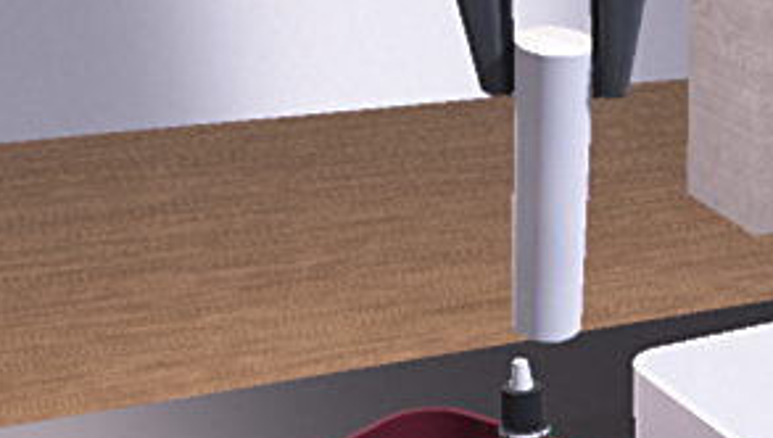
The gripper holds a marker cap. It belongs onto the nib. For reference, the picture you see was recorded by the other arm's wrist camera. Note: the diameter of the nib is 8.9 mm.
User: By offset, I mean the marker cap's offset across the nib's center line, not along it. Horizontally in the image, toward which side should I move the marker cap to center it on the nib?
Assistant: The left.
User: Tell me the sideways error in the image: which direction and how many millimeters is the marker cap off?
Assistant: Right, 5.6 mm
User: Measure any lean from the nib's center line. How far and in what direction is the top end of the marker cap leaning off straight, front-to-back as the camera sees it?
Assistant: 9° toward the camera
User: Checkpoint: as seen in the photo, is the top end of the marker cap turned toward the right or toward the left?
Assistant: right
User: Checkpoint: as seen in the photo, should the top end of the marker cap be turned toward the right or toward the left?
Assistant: left
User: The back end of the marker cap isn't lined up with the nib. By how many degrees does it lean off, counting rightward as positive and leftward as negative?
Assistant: +4°
